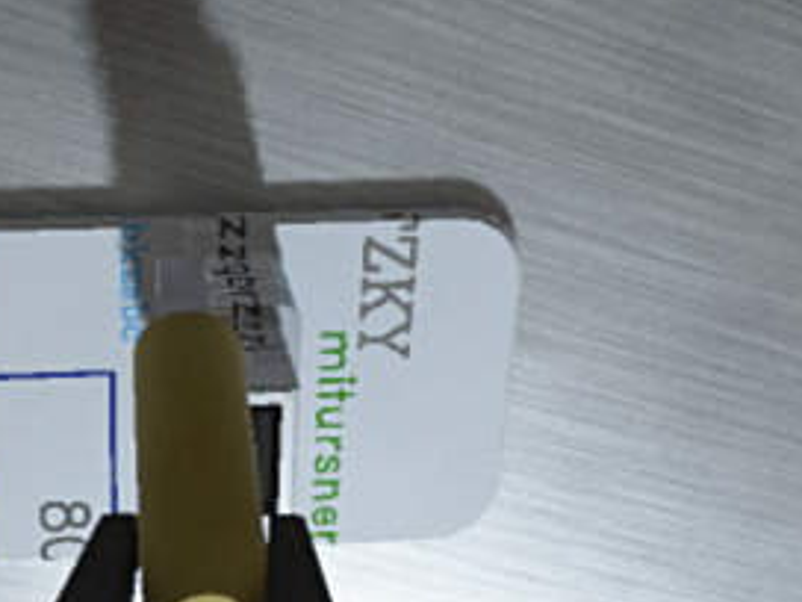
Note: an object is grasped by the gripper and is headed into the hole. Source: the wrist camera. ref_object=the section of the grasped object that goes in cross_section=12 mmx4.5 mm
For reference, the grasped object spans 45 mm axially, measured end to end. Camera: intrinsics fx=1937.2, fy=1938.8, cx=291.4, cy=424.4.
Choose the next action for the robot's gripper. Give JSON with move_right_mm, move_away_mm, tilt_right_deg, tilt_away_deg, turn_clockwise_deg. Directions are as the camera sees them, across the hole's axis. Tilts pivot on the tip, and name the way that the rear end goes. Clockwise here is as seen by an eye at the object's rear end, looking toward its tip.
{"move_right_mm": 3.3, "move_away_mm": 18.2, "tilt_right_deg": 4, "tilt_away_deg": -4, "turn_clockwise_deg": 3}
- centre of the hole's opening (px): (255, 461)
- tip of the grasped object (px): (183, 314)
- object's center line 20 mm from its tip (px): (193, 445)
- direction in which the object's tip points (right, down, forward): [-0.08, -0.57, 0.82]
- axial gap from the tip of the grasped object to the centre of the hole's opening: 3 mm
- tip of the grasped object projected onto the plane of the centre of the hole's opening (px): (180, 301)
